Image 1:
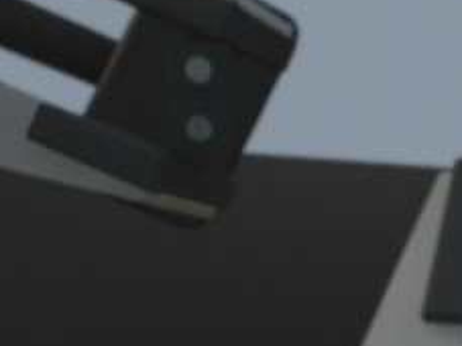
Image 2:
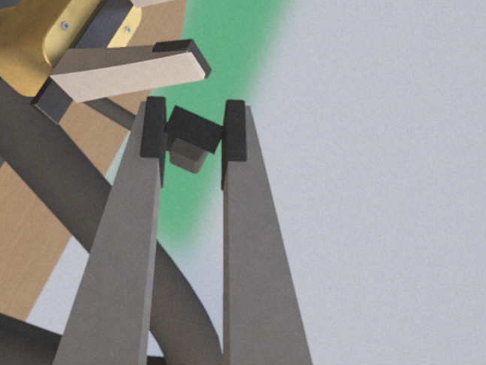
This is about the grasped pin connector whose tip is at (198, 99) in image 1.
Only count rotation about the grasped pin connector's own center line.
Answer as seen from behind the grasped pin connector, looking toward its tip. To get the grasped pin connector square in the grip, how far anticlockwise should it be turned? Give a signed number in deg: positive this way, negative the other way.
+22
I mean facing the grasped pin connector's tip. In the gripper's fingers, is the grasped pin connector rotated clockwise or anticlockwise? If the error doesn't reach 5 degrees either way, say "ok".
anticlockwise
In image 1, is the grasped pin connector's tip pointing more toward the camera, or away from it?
toward
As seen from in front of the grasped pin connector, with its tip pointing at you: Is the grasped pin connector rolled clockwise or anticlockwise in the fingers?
anticlockwise
